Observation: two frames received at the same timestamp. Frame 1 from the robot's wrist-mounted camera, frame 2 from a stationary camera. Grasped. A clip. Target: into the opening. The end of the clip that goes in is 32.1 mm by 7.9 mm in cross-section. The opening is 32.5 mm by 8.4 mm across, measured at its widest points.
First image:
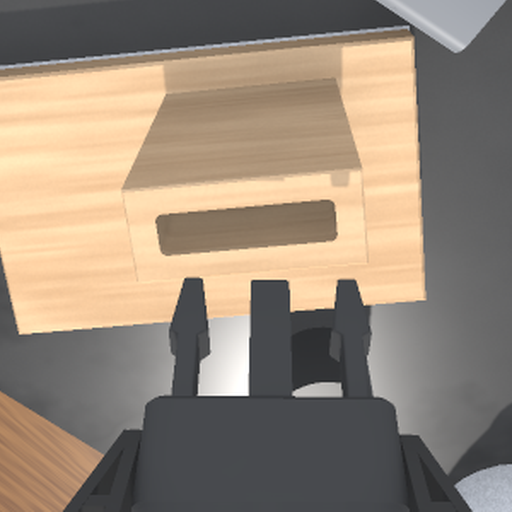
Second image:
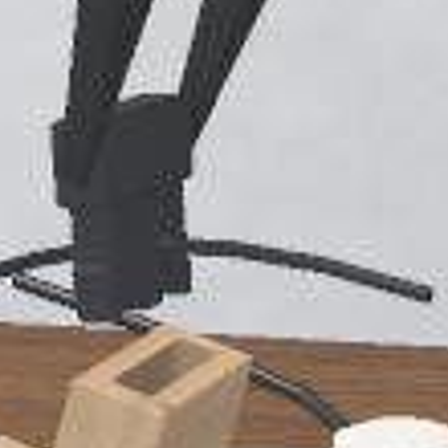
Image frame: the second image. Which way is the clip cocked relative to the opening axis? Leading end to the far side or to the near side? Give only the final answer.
Near side
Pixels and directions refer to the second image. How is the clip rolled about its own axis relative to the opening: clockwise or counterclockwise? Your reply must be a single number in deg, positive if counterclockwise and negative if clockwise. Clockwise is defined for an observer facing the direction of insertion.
-6
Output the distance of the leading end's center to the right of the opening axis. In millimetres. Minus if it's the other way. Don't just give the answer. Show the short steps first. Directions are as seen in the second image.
Leading end at [135, 307], opening at [165, 366]
Gap along the axis ≈ 10.4 mm
Pushed straight in, it lands at [122, 357]
Its miss has a component of 43.4 px left
Scale that way ≈ 5.38 px/mm
Offset = 43.4 / 5.38 = 8.1 mm
So: -8.1
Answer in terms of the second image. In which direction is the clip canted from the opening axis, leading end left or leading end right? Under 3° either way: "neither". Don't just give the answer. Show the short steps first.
Leading end at [135, 307]
30 mm back along its center line: [123, 147]
If it were straight, that would be at [174, 157]
The difference has a component of 52.4 px left
At about 5.47 px/mm, that's 52.4 / 5.47 = 9.6 mm
Its rear end leans asin(9.6 / 30) = 19° that way, so its leading end points right
So: Right
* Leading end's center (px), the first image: [269, 293]
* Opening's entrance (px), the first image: [246, 228]
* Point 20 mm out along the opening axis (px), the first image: [242, 287]
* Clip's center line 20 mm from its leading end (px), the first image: [270, 402]
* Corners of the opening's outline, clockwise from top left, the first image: [154, 215], [334, 198], [338, 240], [161, 256]
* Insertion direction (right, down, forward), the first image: [0.01, -0.30, 0.95]
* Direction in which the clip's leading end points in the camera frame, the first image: [0.00, -0.61, 0.79]
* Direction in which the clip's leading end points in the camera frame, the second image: [0.09, 0.98, 0.17]
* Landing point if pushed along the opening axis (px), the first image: [270, 262]
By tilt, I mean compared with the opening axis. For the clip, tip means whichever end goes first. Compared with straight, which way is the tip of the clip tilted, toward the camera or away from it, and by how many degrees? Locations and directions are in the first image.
Toward the camera, 20°
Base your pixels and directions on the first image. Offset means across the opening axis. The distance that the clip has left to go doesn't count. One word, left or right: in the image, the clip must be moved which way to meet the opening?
left
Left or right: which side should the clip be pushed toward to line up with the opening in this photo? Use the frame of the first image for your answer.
left
